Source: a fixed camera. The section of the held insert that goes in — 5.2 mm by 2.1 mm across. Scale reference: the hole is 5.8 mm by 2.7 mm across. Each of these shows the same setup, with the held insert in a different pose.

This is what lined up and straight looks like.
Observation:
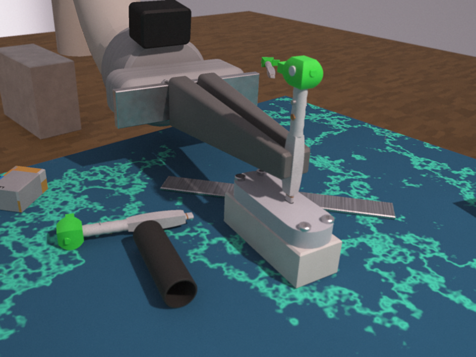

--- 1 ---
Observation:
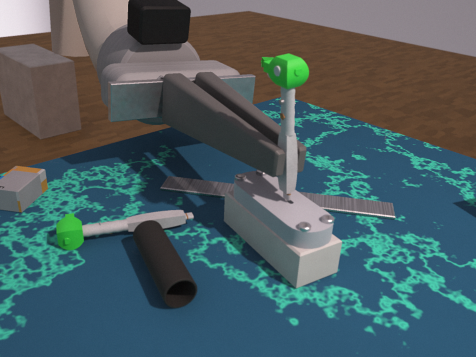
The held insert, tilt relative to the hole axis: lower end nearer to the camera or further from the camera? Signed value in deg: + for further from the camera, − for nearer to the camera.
4
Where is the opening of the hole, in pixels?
[289, 201]

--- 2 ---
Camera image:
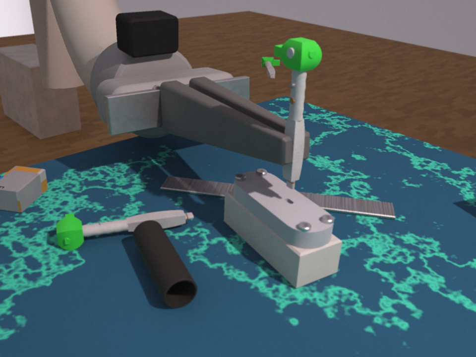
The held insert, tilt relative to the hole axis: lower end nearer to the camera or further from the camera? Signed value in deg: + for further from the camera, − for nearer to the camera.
0
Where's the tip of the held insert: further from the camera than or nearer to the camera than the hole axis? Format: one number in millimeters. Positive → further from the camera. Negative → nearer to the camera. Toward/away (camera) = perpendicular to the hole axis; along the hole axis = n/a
-0.1
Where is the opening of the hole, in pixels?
[289, 201]

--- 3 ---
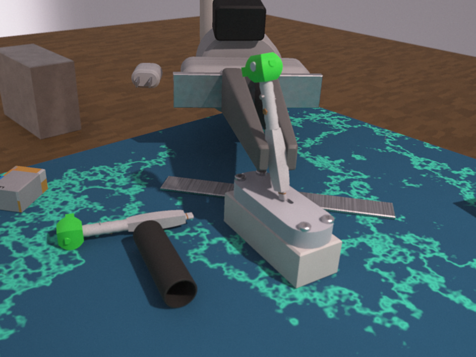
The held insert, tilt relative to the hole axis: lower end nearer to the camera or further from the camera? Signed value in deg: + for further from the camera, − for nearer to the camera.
-12
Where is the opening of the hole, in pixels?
[289, 201]

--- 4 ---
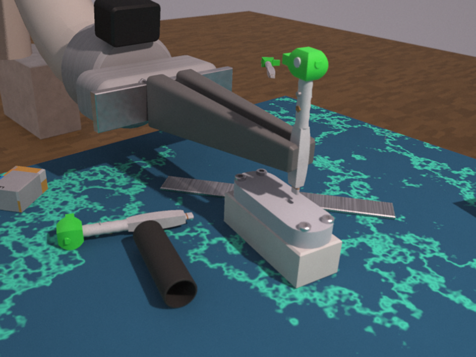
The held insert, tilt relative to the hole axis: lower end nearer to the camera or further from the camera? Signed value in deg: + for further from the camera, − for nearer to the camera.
1
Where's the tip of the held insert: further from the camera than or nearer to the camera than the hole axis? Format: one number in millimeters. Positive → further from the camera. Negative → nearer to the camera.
2.4
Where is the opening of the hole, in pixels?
[289, 201]

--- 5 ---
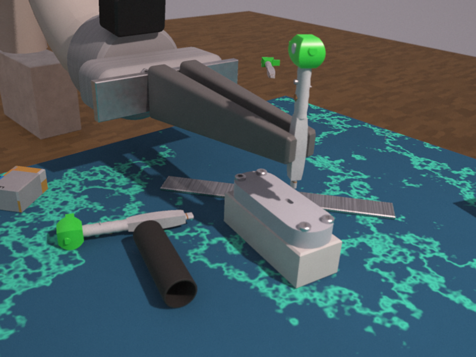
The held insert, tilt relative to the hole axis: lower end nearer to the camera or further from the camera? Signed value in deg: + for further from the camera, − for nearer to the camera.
-1
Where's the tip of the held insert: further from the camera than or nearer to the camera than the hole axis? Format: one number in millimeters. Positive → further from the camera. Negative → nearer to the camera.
-2.9
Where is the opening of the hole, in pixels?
[289, 201]

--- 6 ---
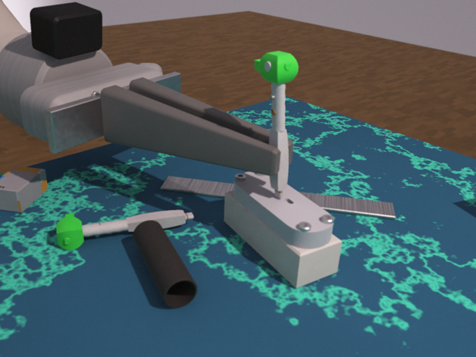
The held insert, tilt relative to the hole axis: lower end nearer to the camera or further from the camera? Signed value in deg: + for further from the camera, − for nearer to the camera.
-1
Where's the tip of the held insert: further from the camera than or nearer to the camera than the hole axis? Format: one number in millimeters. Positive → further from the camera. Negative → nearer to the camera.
2.2
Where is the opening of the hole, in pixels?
[289, 201]

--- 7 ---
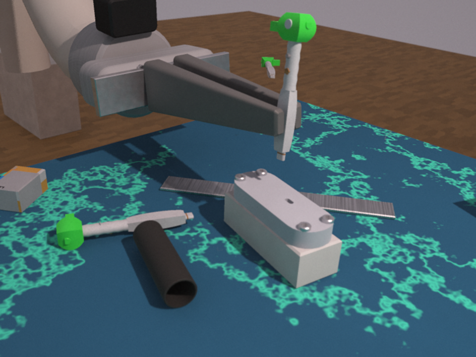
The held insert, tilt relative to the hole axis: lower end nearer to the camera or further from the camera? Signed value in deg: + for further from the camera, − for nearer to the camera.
-8
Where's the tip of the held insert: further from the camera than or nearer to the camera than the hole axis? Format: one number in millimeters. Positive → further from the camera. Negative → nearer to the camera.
14.4
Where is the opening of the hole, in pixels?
[289, 201]
